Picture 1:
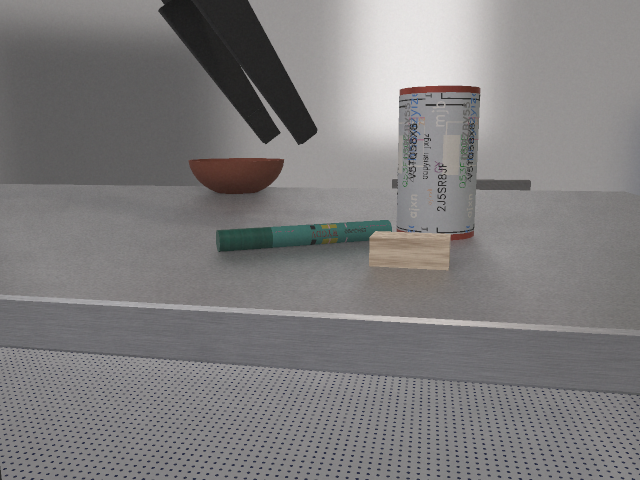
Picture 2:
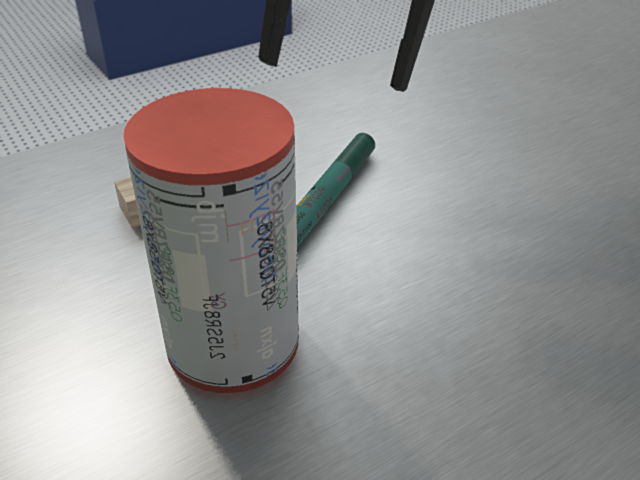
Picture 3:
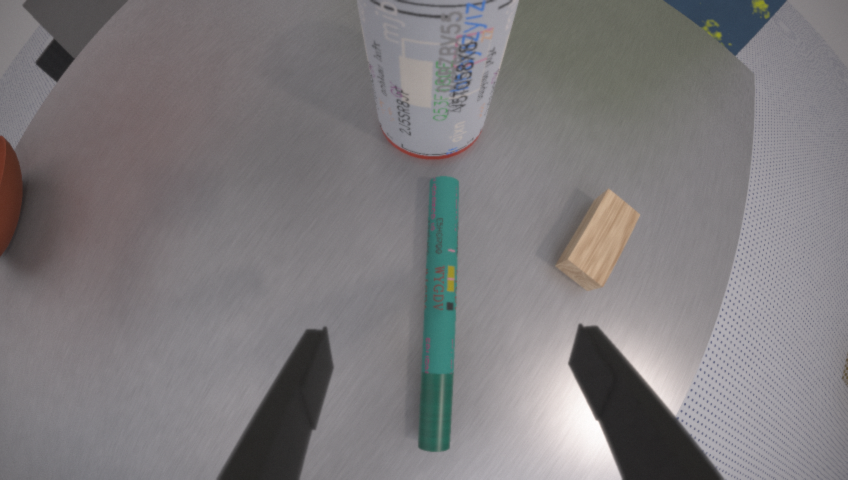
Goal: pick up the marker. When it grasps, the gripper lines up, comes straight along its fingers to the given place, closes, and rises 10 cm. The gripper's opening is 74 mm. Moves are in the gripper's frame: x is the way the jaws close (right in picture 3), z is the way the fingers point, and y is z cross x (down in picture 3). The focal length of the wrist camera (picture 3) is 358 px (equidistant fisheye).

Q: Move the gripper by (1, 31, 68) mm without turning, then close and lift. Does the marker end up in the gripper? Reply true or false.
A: true
